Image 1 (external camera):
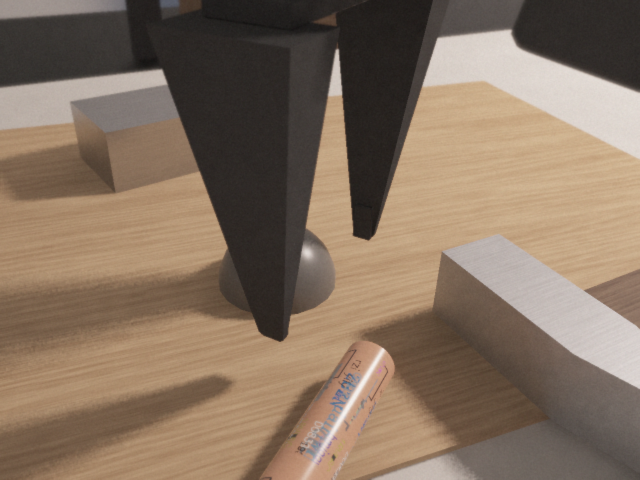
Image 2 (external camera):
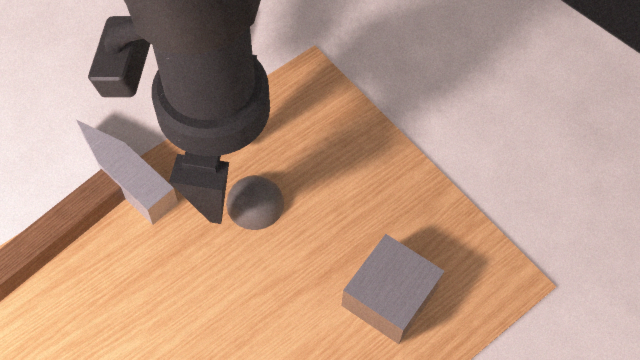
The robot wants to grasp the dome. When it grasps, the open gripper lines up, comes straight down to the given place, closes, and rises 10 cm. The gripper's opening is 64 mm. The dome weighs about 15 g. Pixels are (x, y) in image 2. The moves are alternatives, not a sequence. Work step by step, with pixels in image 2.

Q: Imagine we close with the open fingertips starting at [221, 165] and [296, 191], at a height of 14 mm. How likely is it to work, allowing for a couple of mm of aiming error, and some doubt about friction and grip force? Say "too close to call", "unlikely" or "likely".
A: Way in: clear.
The fingers overlap it by 6 mm from their tips.
They meet a corner or a slope.
That's too steep for friction to hold.
Answer: unlikely

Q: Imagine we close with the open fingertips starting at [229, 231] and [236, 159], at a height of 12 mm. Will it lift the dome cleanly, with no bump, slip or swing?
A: Way in: clear.
The fingers overlap it by 7 mm from their tips.
They meet a corner or a slope.
That's too steep for friction to hold.
Answer: No.
